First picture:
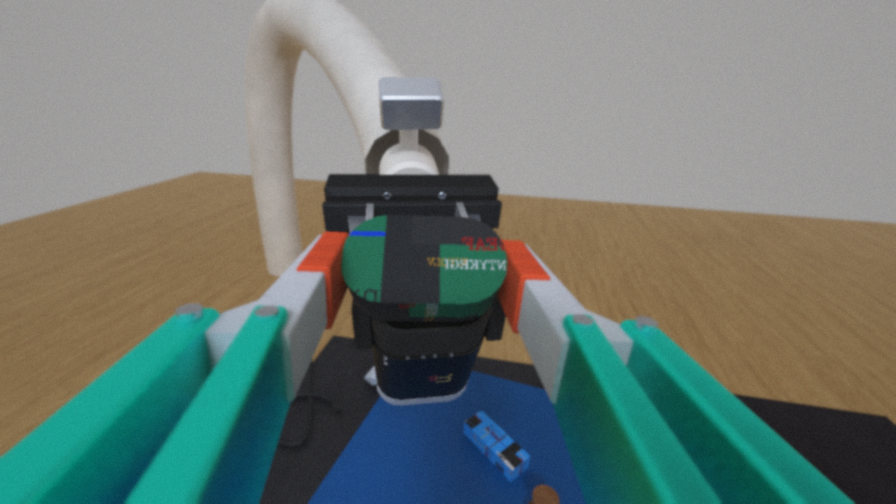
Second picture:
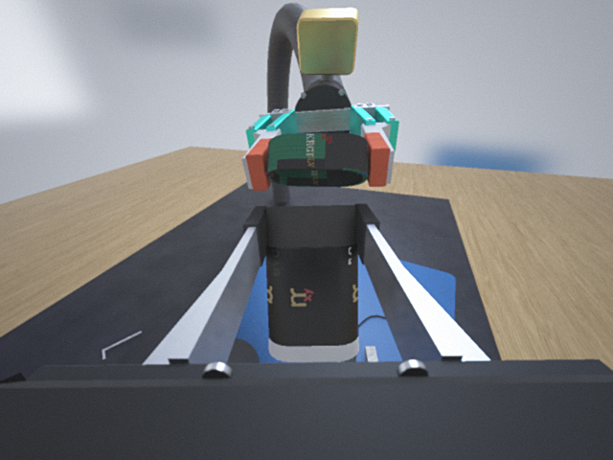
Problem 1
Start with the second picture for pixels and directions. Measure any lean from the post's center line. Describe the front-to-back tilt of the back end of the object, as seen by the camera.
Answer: Leaning away from the camera
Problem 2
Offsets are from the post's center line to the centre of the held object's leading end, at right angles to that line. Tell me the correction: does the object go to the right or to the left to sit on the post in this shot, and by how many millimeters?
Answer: To the left, 3.6 millimeters
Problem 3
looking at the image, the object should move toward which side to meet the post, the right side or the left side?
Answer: the left side
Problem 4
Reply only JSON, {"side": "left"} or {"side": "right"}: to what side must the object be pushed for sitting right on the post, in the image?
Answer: {"side": "left"}
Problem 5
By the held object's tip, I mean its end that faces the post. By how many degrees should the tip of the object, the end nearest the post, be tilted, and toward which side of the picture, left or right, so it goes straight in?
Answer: 3° to the right
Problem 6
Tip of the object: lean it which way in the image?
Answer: Right
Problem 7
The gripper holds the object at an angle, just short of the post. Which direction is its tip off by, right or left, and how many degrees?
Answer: Left, 3 degrees
